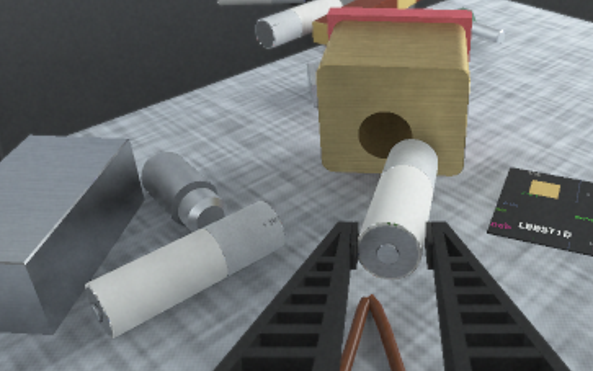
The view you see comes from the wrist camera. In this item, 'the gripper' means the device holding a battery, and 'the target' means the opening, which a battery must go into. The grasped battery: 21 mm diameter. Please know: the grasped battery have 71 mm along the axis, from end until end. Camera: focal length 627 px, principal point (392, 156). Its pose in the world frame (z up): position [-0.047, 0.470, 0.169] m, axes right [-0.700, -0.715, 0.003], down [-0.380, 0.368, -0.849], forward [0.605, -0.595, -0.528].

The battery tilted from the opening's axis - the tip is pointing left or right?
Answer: Right

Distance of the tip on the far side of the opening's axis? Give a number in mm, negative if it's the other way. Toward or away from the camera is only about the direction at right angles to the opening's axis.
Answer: +10.3

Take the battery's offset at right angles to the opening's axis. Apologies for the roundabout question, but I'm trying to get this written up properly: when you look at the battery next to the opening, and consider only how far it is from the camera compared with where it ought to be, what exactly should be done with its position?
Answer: Move it closer to the camera

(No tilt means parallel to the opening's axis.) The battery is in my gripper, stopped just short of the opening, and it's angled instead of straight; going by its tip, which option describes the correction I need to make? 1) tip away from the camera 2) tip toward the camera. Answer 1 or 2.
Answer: 2

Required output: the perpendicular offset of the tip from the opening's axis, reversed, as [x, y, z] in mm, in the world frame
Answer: [8.6, 7.8, 11.2]

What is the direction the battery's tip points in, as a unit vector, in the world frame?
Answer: [0.60, -0.79, -0.14]

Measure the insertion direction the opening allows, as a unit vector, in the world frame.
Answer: [0.67, -0.74, 0.00]

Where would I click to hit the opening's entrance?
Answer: (385, 135)

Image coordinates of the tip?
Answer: (412, 162)

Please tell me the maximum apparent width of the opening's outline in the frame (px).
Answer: 54

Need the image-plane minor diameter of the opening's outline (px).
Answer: 47

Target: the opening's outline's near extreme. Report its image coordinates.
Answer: (387, 111)

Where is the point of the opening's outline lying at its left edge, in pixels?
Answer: (358, 133)

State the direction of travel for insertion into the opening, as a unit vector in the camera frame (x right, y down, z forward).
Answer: [0.06, -0.53, 0.85]

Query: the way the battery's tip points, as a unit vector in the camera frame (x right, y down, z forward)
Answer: [0.14, -0.40, 0.91]

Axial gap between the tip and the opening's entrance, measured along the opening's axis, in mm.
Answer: 1.7 mm

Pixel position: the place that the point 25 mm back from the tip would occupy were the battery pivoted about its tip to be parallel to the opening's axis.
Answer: (410, 197)

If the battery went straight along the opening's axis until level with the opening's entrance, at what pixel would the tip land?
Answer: (413, 160)

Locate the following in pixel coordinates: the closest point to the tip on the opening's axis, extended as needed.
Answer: (384, 137)

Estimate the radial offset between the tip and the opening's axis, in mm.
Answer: 16.2
